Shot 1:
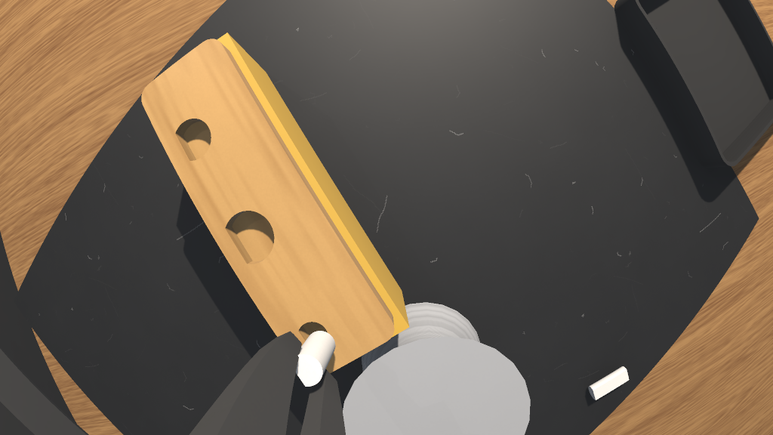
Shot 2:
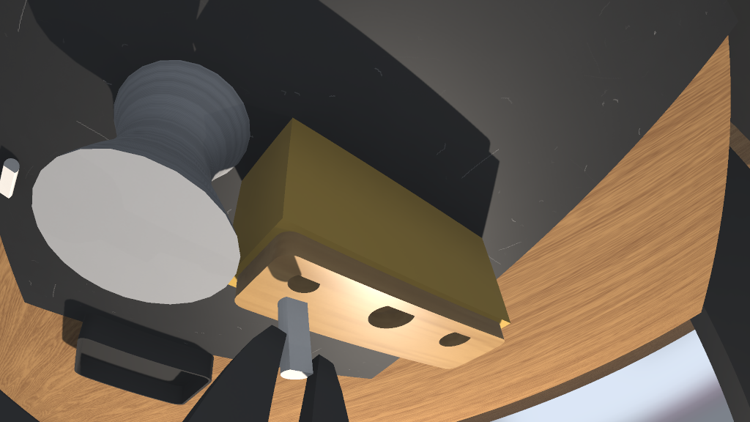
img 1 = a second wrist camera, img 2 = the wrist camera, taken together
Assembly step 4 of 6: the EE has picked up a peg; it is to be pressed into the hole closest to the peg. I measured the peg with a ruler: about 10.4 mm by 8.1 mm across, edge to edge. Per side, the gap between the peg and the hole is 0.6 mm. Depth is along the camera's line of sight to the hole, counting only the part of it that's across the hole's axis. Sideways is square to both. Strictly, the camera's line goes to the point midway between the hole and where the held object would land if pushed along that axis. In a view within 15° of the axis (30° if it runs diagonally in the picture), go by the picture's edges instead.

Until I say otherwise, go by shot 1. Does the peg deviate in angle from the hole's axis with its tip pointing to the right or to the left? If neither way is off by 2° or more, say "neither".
Right

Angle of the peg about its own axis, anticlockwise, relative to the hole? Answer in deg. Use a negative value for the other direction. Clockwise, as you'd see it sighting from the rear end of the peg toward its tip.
0

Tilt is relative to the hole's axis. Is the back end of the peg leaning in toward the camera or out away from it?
toward
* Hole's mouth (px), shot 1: [313, 336]
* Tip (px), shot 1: [320, 344]
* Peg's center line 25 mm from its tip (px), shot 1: [306, 369]
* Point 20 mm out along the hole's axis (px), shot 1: [303, 357]
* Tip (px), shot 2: [292, 303]
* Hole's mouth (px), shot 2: [303, 284]
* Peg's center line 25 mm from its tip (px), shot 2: [296, 371]
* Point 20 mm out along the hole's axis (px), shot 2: [303, 334]
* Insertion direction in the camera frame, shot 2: [-0.09, -0.72, 0.69]
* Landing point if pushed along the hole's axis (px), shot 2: [293, 286]
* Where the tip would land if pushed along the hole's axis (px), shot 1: [323, 337]
